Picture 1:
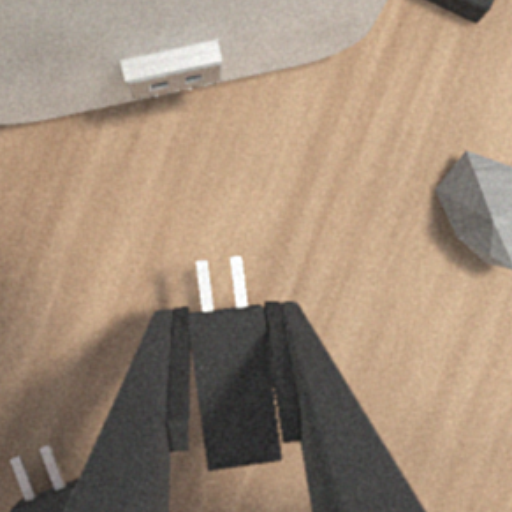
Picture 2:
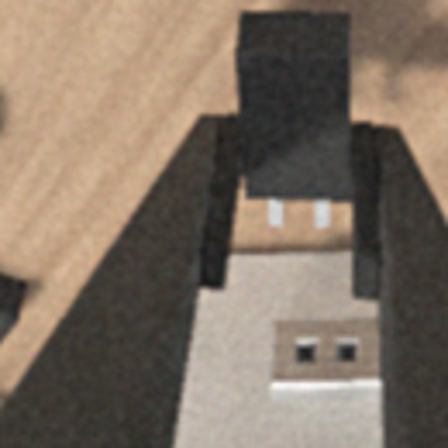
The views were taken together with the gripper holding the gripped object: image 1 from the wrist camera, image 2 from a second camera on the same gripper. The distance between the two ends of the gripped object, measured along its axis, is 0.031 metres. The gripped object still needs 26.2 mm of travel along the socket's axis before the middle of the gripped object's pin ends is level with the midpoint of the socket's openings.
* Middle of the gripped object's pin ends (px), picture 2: [299, 220]
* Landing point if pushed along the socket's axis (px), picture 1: [176, 84]
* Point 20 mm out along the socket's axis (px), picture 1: [208, 217]
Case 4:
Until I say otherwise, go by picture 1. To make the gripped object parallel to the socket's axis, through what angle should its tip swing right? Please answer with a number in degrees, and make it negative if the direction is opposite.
-6
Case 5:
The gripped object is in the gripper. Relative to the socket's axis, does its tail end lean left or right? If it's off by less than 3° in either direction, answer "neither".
Left
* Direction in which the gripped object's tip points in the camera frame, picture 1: [-0.12, -0.99, -0.07]
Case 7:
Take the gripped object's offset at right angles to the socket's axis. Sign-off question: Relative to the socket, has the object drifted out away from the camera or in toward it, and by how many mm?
Out away from the camera, 0.7 mm
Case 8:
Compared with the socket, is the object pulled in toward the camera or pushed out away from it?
Pushed out
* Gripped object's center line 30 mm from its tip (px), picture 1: [244, 456]
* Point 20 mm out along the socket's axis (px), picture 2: [306, 257]
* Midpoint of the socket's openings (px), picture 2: [326, 351]
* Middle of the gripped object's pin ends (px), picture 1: [218, 259]
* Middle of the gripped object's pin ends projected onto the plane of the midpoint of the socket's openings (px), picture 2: [326, 345]
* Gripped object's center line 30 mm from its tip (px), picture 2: [293, 37]
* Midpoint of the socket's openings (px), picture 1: [176, 82]
